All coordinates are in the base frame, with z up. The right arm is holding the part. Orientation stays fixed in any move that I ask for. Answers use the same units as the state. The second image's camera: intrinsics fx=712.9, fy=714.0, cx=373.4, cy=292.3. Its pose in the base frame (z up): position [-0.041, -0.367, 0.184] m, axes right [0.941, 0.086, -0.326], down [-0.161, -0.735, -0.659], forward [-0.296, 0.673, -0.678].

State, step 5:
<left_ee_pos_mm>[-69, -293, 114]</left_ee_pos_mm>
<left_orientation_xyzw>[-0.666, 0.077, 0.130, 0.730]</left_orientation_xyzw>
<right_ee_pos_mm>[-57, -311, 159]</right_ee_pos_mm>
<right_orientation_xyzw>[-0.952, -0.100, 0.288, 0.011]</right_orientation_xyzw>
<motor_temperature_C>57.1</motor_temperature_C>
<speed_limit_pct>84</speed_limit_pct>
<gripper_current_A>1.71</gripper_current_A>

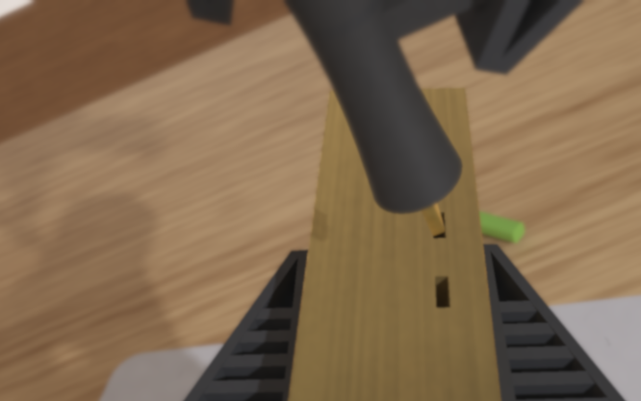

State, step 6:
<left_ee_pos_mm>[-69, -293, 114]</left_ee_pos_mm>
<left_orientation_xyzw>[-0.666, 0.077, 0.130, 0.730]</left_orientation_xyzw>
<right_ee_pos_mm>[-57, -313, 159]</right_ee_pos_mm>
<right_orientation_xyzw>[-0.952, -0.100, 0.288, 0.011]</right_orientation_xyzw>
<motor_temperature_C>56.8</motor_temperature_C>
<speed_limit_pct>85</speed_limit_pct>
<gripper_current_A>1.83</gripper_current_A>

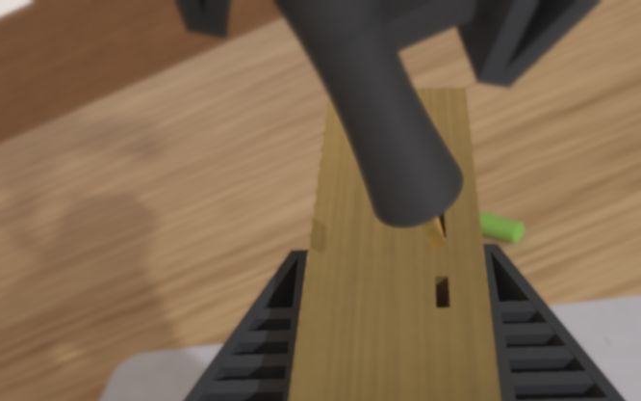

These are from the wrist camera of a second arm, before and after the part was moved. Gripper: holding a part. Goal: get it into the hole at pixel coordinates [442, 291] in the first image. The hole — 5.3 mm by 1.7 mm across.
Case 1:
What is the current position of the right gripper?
[-57, -313, 159]
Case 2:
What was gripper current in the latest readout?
1.83 A
